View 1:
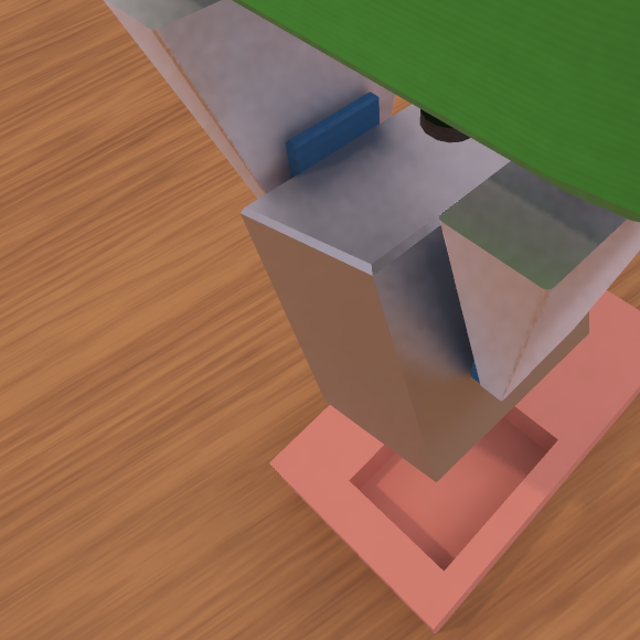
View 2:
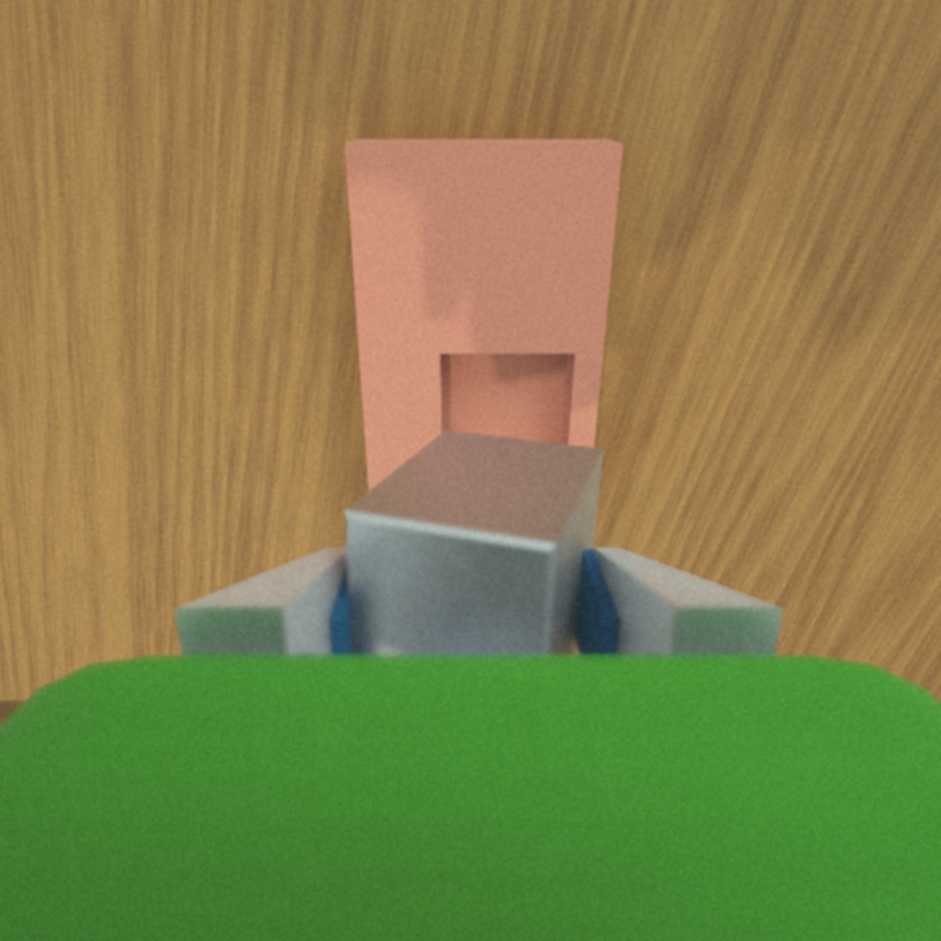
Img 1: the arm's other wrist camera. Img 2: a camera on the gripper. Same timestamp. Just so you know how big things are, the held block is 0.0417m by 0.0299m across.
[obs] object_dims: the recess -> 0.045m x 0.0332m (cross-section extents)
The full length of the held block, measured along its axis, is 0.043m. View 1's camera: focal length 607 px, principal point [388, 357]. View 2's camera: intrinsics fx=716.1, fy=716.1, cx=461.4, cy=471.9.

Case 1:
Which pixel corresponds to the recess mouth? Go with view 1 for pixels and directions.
[453, 460]

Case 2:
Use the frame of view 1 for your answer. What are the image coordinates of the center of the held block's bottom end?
[456, 370]

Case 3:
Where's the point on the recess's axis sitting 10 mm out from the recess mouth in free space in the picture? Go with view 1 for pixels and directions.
[453, 447]

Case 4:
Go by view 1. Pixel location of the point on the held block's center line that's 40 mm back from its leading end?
[413, 180]

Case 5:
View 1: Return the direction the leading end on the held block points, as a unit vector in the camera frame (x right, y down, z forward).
[0.23, 0.71, 0.67]

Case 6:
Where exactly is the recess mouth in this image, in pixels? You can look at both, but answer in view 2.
[504, 437]

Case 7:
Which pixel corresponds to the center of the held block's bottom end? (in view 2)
[517, 539]

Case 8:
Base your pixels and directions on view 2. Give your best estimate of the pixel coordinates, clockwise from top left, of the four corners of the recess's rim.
[439, 353], [575, 353], [563, 512], [441, 512]

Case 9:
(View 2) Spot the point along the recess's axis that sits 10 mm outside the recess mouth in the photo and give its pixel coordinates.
[507, 454]

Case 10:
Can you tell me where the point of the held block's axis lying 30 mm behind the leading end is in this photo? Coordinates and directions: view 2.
[470, 616]

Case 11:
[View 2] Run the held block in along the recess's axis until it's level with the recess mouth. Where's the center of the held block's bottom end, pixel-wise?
[503, 432]

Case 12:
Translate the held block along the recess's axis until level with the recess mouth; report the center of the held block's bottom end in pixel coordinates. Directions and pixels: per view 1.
[456, 455]

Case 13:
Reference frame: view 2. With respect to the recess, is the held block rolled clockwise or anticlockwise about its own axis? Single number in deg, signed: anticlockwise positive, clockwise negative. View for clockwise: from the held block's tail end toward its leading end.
0.0

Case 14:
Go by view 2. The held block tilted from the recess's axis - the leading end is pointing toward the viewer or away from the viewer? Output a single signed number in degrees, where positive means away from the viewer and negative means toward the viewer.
10.5

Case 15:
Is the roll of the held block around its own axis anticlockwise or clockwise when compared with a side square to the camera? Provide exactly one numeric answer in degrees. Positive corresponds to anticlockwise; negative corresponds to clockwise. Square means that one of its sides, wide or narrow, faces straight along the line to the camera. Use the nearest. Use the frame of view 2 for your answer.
25.4

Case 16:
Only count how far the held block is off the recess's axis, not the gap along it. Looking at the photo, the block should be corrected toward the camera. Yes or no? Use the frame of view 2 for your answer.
No

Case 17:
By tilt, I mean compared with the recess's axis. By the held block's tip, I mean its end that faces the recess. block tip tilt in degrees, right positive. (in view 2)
17.1

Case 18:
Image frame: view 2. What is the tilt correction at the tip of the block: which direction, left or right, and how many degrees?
Left, 17.1°

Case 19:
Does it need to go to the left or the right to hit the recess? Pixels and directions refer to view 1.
left

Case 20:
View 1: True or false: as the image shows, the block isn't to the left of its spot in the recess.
True
